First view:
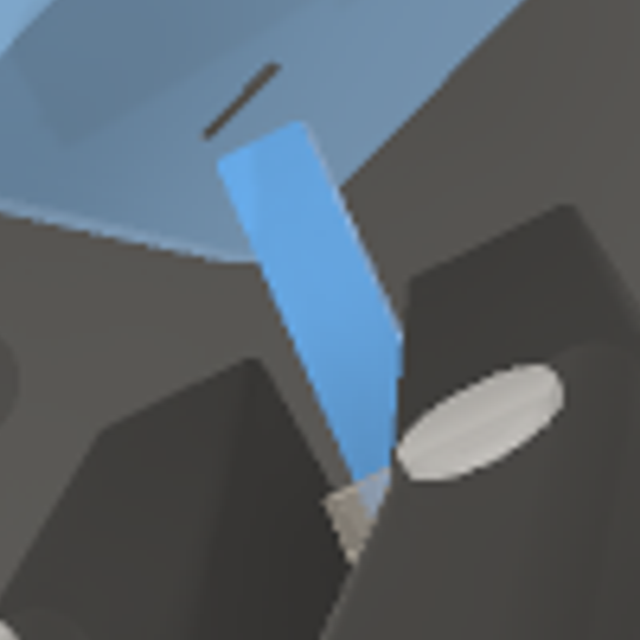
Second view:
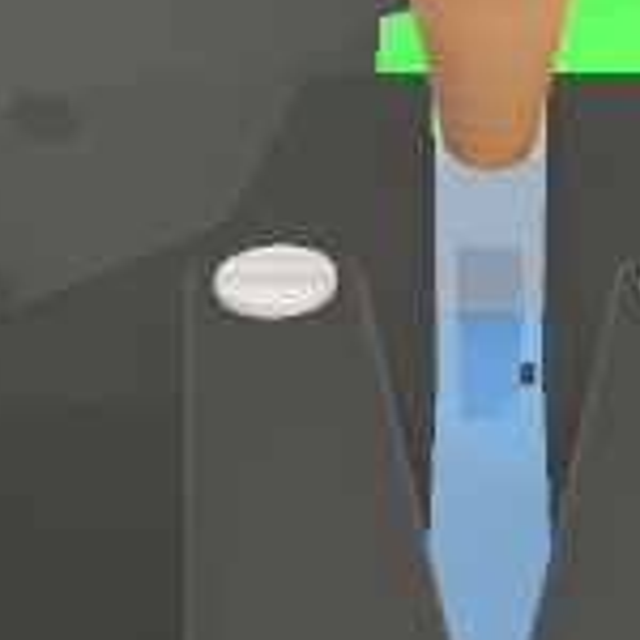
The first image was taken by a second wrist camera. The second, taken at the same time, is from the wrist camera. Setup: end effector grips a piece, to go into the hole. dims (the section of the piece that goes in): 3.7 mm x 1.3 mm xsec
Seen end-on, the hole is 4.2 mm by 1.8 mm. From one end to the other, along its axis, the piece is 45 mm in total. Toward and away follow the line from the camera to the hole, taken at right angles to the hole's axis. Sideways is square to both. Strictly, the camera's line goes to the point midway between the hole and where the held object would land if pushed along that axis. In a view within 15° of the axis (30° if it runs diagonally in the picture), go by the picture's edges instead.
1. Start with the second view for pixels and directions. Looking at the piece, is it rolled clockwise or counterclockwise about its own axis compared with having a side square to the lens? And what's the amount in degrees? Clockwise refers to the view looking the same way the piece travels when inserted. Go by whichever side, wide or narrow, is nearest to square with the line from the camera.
0.0°
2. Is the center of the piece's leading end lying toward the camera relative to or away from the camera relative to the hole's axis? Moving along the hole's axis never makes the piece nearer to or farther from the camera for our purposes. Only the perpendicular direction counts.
toward
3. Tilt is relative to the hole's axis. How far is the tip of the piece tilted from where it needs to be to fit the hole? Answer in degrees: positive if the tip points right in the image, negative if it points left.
-16.9°
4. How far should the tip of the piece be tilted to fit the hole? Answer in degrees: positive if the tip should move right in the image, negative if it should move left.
+16.9°
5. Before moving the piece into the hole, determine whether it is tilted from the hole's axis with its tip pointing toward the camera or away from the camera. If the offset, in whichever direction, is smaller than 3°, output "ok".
away
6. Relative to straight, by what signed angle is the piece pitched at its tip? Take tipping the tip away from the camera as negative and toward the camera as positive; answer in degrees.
-9.9°
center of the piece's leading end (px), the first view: (261, 141)
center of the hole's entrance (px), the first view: (240, 101)
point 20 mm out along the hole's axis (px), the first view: (590, 463)
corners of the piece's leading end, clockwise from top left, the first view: (214, 160), (299, 118), (307, 122), (223, 164)
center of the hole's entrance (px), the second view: (505, 378)
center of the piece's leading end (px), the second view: (489, 412)
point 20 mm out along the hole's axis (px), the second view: (389, 194)
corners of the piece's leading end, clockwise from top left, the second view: (460, 403), (518, 403), (519, 421), (460, 421)
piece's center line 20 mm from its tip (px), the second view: (489, 214)
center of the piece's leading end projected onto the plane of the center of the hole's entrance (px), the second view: (505, 436)
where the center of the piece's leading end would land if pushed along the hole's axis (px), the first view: (209, 87)
